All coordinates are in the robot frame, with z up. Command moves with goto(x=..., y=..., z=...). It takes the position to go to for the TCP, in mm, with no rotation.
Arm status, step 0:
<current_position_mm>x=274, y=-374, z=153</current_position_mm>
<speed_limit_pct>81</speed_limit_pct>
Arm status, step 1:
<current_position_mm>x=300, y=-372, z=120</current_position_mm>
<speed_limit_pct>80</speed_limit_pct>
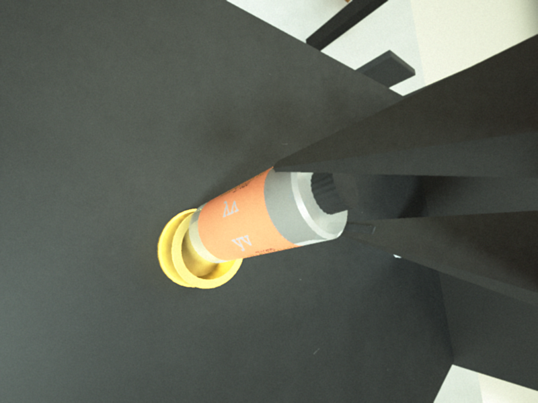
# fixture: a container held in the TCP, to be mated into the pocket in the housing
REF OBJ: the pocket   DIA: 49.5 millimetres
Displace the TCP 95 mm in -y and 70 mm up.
goto(x=300, y=-467, z=190)
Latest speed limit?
80%
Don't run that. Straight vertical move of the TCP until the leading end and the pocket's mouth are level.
goto(x=300, y=-372, z=113)
